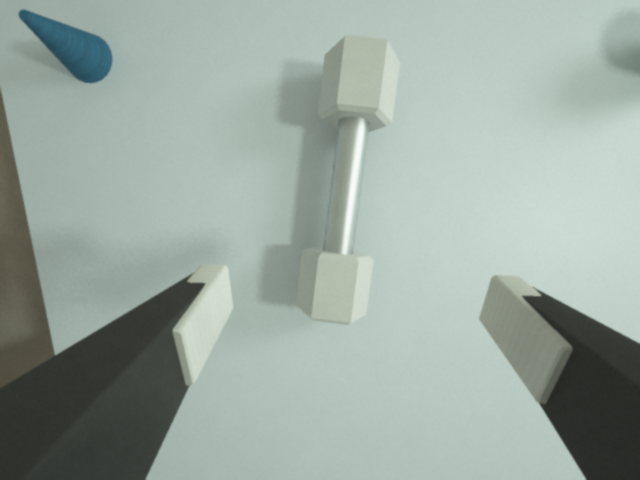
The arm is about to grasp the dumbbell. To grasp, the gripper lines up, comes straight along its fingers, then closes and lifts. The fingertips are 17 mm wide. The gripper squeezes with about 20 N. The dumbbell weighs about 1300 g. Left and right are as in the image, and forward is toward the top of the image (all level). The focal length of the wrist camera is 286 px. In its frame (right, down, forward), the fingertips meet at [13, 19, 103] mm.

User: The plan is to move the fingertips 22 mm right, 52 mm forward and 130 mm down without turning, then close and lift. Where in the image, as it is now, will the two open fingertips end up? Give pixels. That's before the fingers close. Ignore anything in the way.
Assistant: [313, 185] and [427, 188]

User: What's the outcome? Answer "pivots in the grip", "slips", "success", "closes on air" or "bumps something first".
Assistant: success

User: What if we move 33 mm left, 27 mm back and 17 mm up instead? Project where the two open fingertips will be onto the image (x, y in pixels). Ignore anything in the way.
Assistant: [109, 385] and [399, 400]

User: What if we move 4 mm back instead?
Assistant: [231, 299] and [483, 309]

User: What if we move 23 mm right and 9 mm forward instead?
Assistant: [293, 265] and [552, 274]

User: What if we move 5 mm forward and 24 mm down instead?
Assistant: [249, 265] and [455, 272]

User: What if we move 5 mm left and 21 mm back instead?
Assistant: [220, 342] and [469, 354]

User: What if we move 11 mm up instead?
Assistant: [219, 296] and [503, 307]

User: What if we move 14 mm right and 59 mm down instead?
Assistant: [290, 263] and [452, 269]
